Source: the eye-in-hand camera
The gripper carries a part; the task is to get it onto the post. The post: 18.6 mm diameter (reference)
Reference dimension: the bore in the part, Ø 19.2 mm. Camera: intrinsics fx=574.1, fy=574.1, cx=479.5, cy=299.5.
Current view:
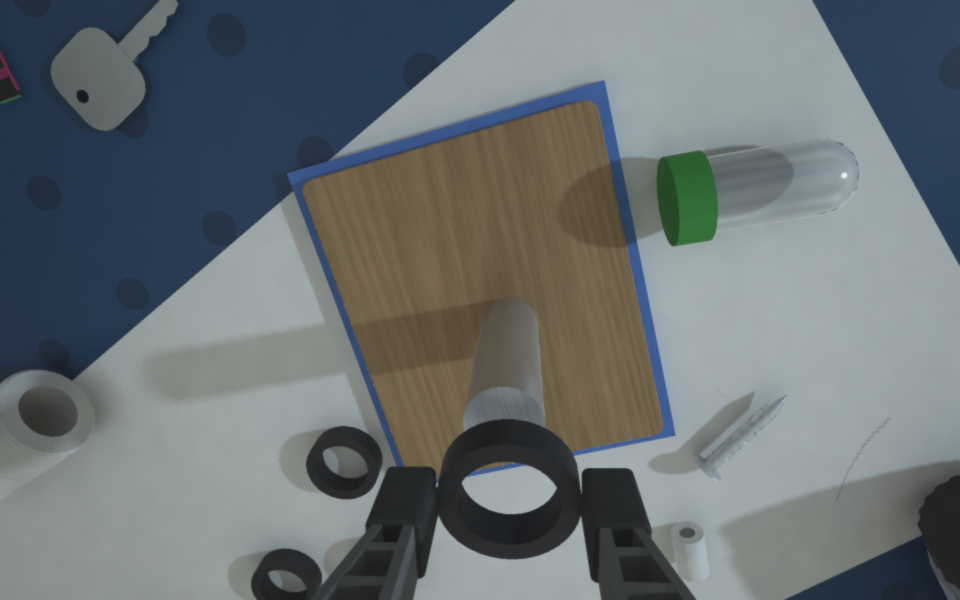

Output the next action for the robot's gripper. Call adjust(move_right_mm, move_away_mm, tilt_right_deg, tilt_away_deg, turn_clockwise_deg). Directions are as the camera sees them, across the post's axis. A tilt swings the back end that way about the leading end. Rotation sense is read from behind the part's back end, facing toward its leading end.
adjust(-1.7, 0.0, 0, -4, 0)
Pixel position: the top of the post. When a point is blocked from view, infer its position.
(503, 423)
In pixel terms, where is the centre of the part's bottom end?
(509, 475)
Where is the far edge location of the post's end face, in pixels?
(502, 459)
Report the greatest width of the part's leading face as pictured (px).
137 px
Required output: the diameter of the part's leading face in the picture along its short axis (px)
109 px
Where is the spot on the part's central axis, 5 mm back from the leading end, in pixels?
(508, 493)
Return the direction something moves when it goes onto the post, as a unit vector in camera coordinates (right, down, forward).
[0.07, -0.32, 0.94]
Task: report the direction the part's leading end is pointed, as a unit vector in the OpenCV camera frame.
[0.07, -0.39, 0.92]
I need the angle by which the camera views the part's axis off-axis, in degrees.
40°
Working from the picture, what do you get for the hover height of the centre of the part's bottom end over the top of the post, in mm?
19 mm
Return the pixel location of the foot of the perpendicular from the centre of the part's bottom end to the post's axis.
(500, 475)
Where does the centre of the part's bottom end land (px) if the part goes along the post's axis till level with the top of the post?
(511, 424)
